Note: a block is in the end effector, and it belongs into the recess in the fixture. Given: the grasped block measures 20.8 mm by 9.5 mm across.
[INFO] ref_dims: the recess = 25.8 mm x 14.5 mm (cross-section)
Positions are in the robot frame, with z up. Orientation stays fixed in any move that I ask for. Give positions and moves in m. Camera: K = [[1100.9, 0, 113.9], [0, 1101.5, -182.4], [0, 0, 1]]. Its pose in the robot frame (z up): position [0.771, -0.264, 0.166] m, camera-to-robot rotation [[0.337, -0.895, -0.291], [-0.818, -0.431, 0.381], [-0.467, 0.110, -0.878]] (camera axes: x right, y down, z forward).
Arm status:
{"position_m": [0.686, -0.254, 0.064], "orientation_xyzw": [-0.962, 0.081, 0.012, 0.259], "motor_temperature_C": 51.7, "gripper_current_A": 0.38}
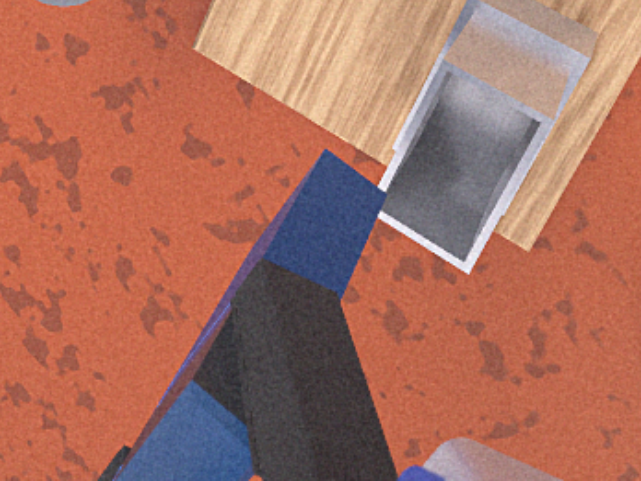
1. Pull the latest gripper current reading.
0.38 A

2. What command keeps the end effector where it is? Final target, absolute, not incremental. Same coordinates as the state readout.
[0.686, -0.254, 0.064]
